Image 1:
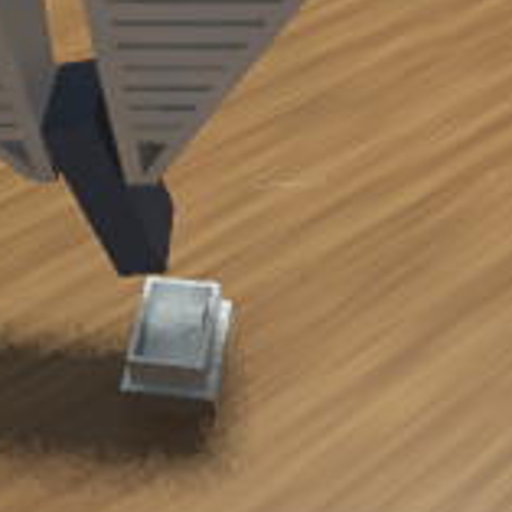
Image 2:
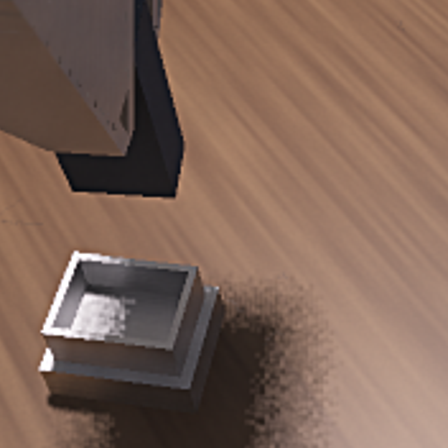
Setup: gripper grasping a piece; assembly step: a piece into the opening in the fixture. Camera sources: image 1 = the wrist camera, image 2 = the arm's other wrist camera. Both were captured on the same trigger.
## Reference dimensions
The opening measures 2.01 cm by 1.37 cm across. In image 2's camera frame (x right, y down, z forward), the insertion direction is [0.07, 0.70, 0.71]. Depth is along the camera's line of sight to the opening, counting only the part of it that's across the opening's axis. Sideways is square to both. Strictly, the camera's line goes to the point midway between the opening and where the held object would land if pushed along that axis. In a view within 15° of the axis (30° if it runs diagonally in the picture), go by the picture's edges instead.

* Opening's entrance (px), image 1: [174, 320]
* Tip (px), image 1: [147, 241]
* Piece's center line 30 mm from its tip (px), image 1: [90, 124]
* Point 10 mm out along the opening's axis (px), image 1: [169, 291]
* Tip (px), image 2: [129, 168]
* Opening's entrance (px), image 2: [121, 299]
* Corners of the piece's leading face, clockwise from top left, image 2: [84, 138], [185, 145], [175, 198], [72, 191]
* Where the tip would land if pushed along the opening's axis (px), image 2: [170, 305]
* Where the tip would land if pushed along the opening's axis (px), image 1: [166, 354]
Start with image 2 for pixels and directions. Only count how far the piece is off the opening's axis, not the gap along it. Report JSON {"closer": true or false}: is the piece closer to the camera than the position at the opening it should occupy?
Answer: {"closer": true}
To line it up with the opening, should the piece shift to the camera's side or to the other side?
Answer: the other side
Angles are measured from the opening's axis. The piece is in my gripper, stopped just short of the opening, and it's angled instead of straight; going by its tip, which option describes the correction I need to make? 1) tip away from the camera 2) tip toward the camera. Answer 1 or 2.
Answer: 2
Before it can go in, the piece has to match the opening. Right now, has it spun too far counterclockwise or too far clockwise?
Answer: counterclockwise
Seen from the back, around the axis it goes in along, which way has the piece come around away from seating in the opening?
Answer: Counterclockwise
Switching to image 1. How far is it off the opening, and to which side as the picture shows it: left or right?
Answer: 2.7 mm to the left
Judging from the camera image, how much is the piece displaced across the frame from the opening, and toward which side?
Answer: 2.7 mm toward the left
